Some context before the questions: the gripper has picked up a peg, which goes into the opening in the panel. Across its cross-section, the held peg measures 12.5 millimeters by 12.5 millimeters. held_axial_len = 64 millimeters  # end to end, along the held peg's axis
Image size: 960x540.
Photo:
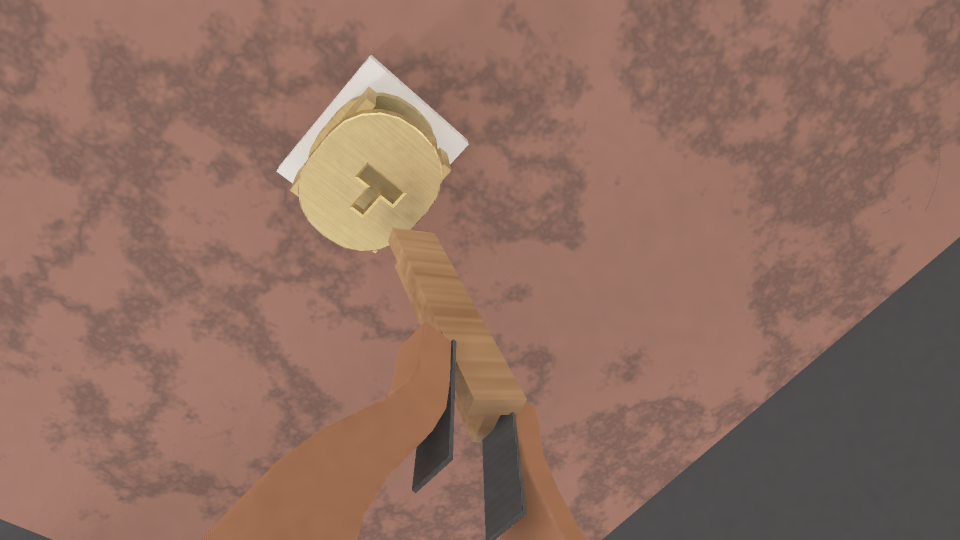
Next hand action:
Swing the peg's rear end 15 degrees to the left and 10 degrees nearer to the camera, pivoting on its tip. Twist it 24 degrees clockwise, as seen from its rear end. Move the peg 10 mm to the left and 11 mm nearer to the camera. Then slide it straight in.
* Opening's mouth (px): x=371, y=195
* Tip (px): x=407, y=249
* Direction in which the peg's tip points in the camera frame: [-0.35, -0.58, 0.74]
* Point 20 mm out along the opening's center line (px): x=369, y=222
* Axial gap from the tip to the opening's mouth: 11 mm
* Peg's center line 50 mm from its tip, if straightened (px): x=411, y=348
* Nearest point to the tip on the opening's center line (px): x=370, y=209
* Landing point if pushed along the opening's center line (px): x=406, y=233
